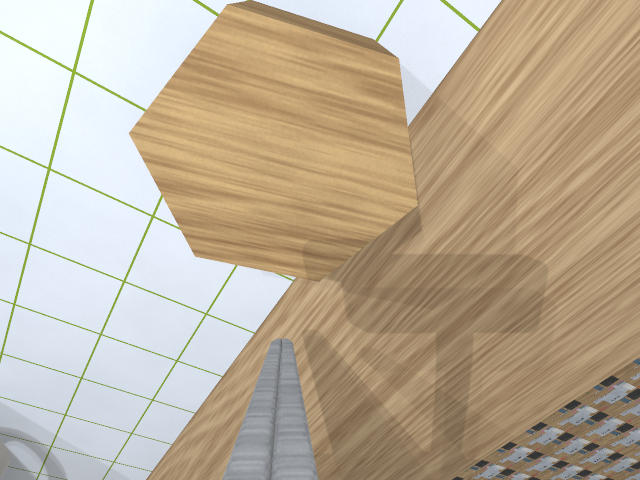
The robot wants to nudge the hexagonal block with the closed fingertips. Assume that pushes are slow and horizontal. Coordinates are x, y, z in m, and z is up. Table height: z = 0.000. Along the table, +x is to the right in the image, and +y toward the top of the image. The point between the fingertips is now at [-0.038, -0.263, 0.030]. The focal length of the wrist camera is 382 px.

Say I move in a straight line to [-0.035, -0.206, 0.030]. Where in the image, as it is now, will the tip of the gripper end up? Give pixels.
[282, 215]

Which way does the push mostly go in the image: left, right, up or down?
up

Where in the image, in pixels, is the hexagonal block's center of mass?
[286, 145]

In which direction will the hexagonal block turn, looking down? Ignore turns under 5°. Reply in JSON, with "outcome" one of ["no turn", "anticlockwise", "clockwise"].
{"outcome": "no turn"}
